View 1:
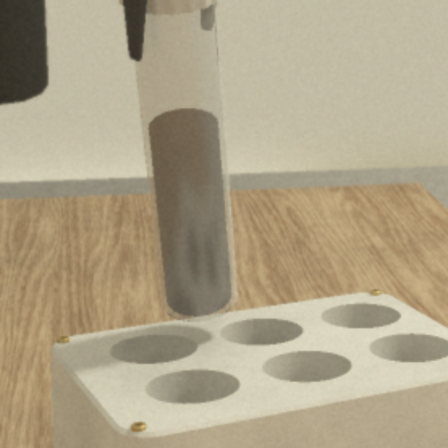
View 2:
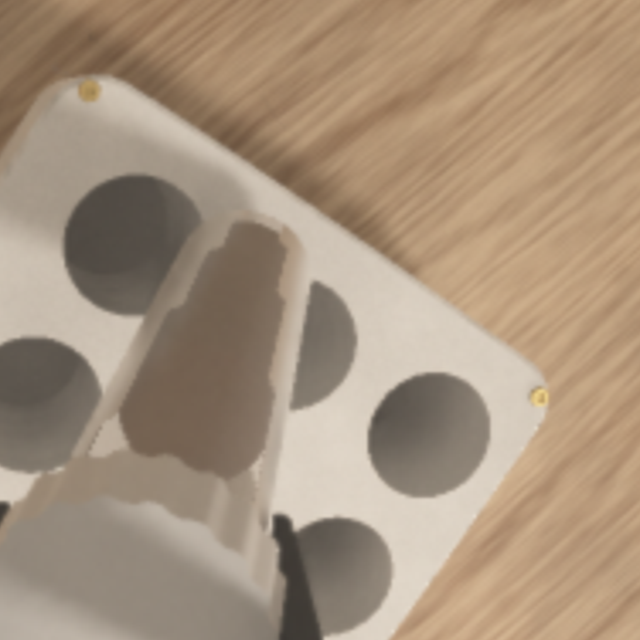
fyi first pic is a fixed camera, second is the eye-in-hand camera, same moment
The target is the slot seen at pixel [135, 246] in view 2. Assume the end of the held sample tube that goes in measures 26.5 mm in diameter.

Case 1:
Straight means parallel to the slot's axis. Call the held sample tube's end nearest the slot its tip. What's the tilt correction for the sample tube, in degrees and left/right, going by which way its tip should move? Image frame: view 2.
18° left
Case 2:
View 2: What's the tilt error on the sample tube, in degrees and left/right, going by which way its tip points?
18° right
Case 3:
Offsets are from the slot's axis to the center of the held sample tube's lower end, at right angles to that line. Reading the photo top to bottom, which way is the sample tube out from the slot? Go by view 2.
Toward the bottom
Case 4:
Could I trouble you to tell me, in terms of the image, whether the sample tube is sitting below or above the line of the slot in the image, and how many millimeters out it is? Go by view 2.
Below, 5 mm
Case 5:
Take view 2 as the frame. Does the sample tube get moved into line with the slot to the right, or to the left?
left
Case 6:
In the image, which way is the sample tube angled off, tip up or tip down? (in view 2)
Tip up
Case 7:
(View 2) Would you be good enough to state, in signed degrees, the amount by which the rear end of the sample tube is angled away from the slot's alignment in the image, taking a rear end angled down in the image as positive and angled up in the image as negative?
+8°
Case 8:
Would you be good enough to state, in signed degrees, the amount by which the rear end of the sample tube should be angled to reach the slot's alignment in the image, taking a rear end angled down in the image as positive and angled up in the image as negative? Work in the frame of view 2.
-8°
